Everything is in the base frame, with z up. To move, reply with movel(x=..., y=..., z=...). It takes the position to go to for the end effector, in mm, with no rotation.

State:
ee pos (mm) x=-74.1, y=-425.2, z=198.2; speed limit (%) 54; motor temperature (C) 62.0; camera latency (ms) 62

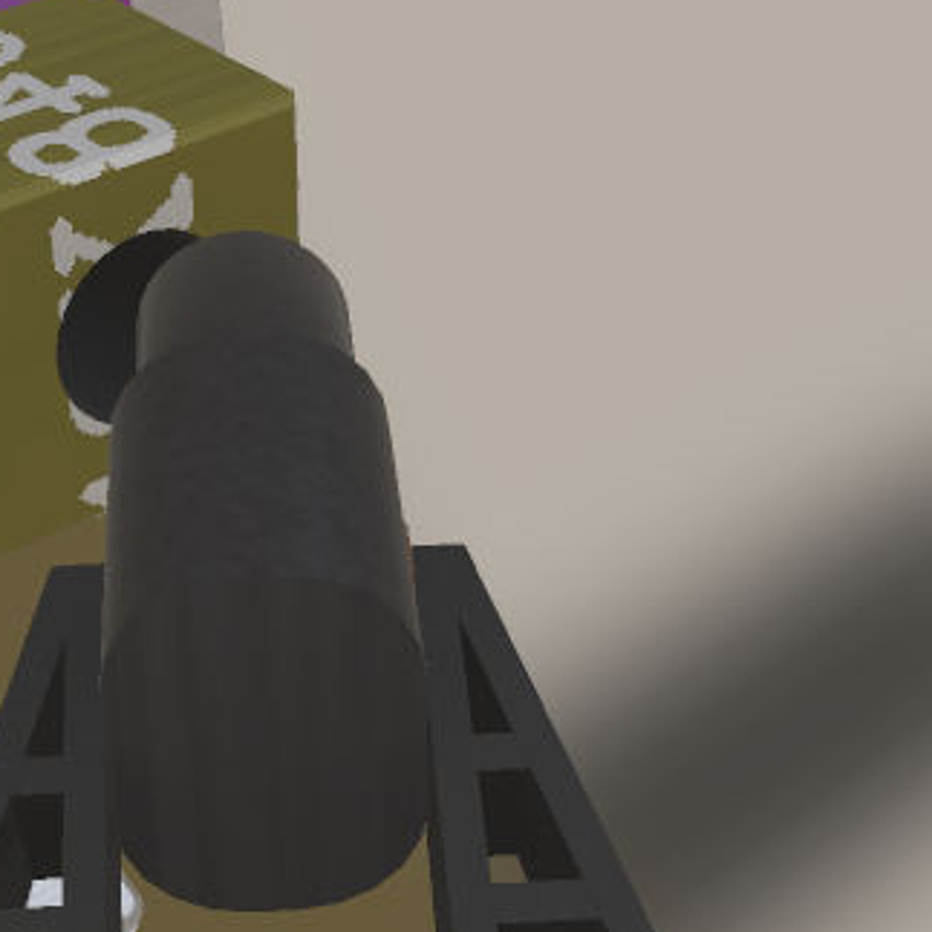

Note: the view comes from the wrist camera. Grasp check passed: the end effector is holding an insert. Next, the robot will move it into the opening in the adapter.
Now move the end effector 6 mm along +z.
movel(x=-74.1, y=-425.2, z=204.2)
